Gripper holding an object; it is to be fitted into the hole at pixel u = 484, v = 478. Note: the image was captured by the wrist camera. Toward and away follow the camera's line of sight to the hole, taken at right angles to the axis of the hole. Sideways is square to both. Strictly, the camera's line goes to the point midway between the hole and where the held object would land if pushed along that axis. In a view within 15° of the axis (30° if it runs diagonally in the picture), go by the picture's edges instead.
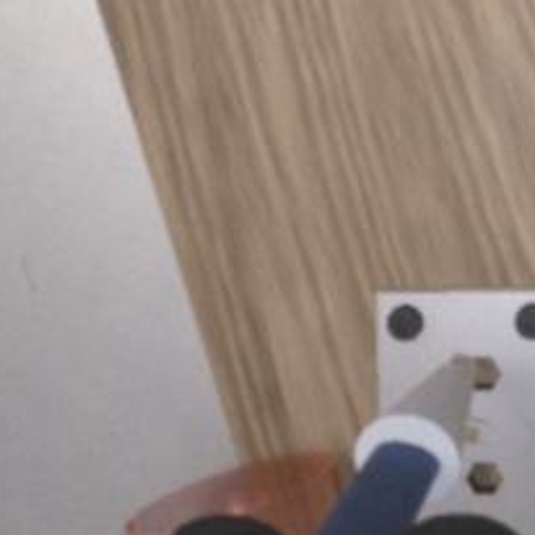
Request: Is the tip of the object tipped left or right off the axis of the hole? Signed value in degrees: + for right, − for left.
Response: 0

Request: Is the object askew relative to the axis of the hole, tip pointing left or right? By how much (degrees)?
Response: 0 degrees

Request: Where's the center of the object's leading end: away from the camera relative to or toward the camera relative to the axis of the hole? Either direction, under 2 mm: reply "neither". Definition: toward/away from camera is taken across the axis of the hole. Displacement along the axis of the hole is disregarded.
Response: Toward

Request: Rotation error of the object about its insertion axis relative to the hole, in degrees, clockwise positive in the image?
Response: +15

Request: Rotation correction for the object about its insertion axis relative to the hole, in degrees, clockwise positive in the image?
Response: -15

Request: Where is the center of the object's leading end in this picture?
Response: x=461, y=368

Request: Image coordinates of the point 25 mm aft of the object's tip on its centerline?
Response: x=437, y=408

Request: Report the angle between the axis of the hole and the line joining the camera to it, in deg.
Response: 19

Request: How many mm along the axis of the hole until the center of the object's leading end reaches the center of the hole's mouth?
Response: 18 mm

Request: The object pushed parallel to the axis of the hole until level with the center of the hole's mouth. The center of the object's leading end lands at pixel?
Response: x=475, y=345

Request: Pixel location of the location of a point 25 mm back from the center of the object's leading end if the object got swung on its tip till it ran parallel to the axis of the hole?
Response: x=437, y=408

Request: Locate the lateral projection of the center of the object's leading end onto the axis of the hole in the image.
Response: x=471, y=514
